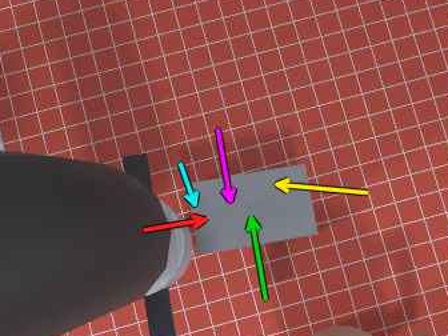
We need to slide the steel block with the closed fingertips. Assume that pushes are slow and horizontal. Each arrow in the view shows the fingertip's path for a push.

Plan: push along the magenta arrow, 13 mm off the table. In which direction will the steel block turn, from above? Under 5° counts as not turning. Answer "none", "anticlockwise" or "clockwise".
anticlockwise
